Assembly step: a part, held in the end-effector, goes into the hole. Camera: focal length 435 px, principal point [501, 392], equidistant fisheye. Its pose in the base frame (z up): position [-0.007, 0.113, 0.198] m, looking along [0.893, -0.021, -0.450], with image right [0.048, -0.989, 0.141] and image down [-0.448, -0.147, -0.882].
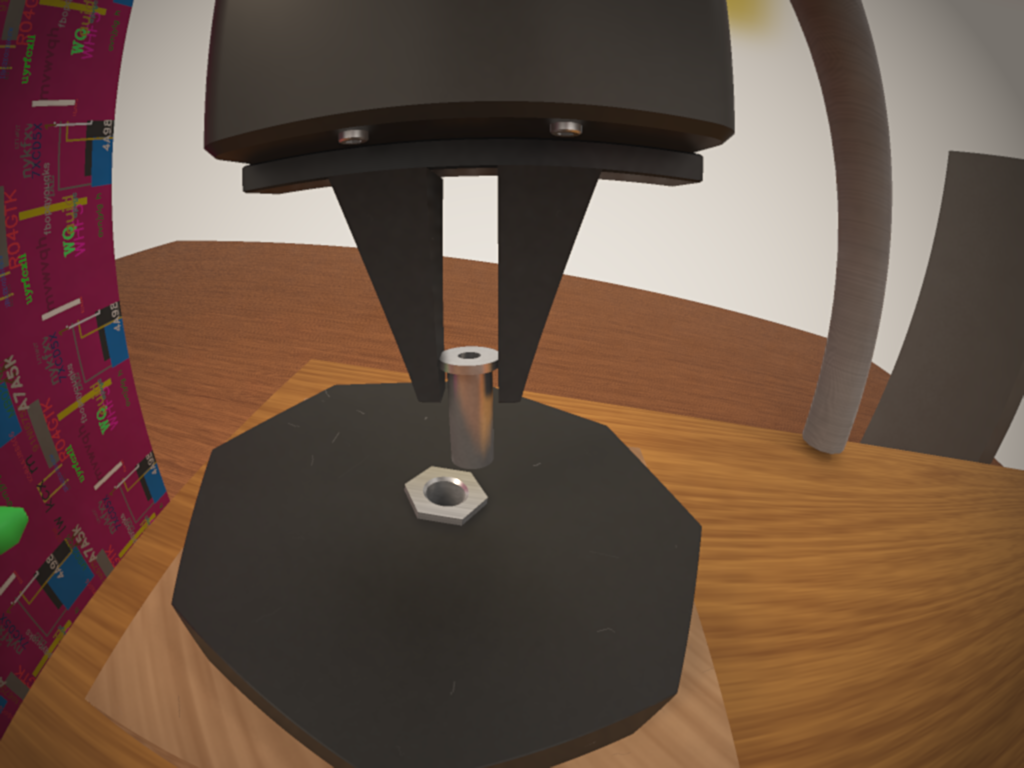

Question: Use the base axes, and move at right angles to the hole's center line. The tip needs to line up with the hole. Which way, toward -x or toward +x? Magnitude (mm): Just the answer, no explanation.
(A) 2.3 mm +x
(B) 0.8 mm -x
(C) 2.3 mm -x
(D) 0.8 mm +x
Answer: A

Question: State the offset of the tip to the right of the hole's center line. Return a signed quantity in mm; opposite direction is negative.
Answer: 5.7

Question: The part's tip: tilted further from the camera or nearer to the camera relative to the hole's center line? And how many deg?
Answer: 5 degrees nearer

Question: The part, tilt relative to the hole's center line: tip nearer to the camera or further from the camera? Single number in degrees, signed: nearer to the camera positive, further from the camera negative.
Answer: 5

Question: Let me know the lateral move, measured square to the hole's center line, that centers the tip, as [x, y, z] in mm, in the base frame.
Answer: [2.3, 5.9, 0.0]

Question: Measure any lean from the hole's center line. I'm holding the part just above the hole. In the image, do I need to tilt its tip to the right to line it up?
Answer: No

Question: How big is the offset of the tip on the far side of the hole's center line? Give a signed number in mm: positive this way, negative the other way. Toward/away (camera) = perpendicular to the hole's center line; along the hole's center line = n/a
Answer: -2.7

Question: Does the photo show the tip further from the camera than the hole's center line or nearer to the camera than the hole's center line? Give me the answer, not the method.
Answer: Nearer

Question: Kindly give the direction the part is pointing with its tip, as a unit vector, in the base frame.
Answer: [-0.07, -0.14, -0.99]

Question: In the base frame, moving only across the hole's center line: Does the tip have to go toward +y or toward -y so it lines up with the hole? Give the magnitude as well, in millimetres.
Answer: 5.9 mm +y
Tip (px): [472, 457]
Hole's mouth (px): [445, 491]
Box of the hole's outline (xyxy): [426, 478, 465, 504]
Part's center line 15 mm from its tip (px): [470, 400]
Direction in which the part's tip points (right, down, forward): [0.00, 0.92, 0.38]

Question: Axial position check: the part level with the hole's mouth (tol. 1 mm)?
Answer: No
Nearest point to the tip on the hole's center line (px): [449, 448]
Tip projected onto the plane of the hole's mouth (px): [467, 500]
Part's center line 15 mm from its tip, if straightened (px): [479, 403]
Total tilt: 9 degrees
